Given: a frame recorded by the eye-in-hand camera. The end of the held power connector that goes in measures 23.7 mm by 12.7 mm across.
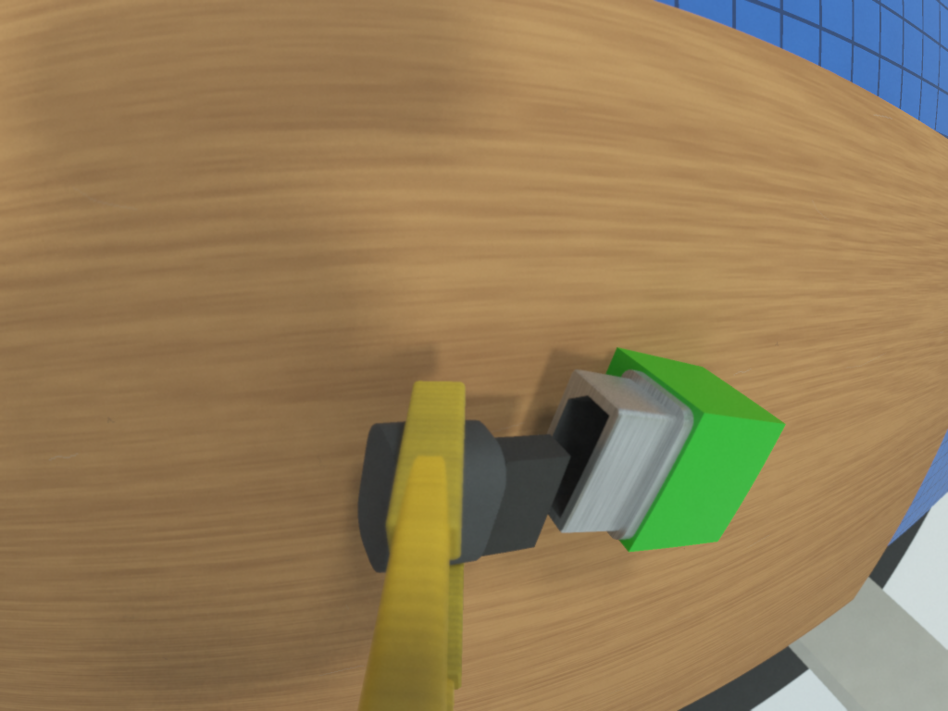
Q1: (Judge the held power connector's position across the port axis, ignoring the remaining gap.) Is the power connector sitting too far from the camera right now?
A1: Yes
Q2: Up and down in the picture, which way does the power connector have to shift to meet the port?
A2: Up
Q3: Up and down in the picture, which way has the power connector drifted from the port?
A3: Down
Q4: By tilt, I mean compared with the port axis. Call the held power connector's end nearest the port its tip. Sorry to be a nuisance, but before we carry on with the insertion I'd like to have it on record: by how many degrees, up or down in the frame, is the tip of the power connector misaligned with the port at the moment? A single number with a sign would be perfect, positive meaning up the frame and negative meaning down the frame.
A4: +8°
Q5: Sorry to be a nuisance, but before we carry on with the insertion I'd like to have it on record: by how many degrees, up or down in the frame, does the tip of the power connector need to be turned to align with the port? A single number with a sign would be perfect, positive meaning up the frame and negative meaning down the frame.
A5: -8°
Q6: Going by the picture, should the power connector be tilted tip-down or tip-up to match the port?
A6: tip-down
